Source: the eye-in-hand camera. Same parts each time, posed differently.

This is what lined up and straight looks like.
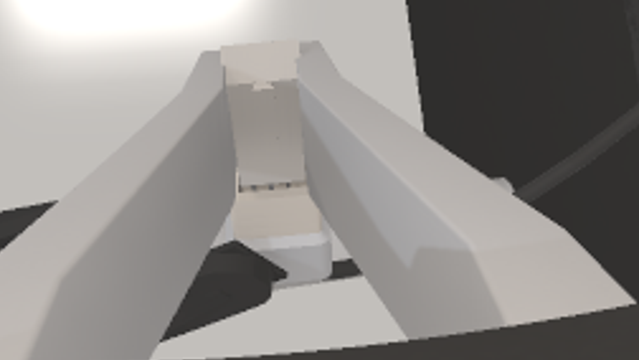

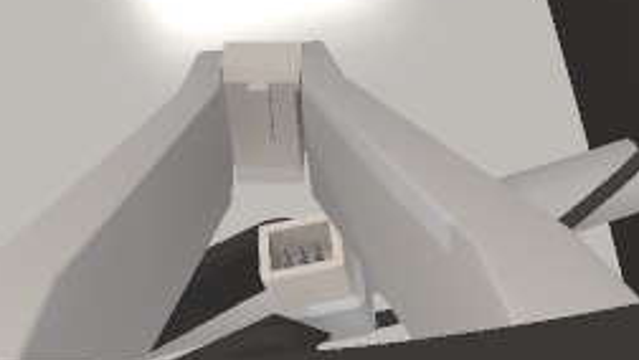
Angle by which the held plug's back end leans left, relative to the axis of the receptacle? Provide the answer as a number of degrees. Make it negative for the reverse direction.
-10
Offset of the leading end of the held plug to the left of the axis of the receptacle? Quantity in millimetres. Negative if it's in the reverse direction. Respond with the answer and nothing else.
-0.9
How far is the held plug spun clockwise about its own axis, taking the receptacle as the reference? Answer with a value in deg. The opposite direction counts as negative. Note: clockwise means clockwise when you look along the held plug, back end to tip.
8
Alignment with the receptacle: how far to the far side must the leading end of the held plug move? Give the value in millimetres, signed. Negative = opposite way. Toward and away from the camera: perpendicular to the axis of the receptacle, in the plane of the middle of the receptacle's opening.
-1.1
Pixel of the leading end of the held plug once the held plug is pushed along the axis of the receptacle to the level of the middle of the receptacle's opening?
(302, 239)
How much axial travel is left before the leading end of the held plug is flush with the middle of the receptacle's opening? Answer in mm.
23.1 mm

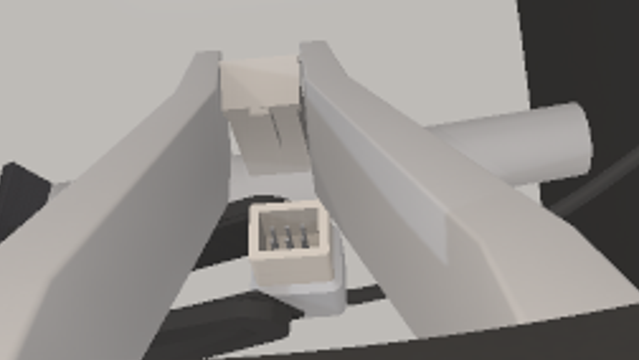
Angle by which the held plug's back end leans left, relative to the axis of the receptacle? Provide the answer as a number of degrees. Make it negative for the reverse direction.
2
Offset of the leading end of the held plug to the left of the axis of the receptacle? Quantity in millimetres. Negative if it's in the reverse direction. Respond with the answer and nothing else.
-1.9
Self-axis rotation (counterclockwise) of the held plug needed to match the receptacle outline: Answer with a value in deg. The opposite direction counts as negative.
0
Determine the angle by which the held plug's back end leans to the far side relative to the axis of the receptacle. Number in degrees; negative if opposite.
-9
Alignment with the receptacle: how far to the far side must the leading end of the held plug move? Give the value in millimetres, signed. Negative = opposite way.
2.0
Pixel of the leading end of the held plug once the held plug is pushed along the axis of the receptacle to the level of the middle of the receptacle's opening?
(300, 235)
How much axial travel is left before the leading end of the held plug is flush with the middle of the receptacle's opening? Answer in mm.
29.0 mm

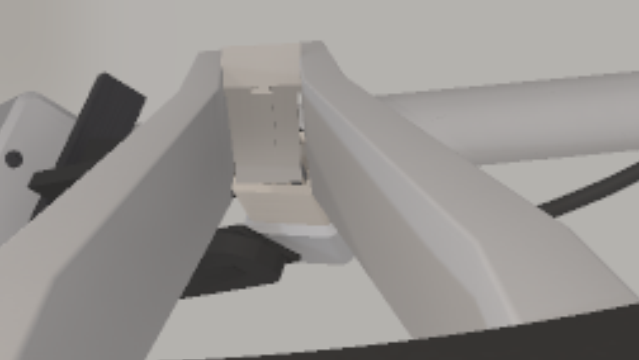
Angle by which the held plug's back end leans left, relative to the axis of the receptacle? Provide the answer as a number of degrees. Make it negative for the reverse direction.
-14
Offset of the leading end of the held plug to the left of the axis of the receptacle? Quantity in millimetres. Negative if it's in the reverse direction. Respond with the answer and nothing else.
1.9
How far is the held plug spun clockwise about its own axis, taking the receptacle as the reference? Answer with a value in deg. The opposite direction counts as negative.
-15
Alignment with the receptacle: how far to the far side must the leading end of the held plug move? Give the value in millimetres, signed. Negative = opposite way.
2.4
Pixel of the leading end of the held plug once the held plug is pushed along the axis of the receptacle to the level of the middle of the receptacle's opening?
(275, 176)
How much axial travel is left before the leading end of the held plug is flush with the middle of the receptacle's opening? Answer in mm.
3.9 mm

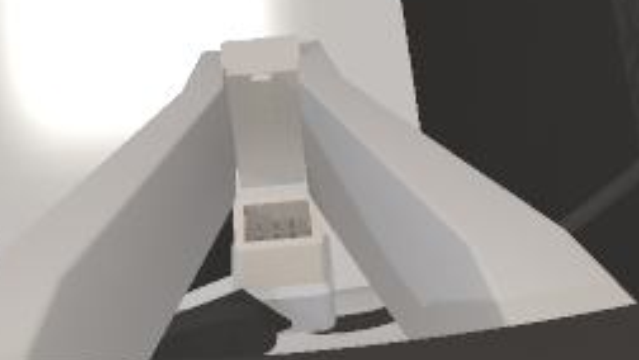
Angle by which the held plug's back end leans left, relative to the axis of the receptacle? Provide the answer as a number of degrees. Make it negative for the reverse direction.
0
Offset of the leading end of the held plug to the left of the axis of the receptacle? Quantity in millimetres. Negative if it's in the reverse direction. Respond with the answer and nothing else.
0.0
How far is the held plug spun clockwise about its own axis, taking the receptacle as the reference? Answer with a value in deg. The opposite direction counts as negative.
0
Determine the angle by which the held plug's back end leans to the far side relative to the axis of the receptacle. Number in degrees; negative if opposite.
0
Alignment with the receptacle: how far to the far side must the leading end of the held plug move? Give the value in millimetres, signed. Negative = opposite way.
0.3
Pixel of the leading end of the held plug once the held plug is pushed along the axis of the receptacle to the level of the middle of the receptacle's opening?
(277, 222)
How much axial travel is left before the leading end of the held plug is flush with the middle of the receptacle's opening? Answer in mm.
13.7 mm
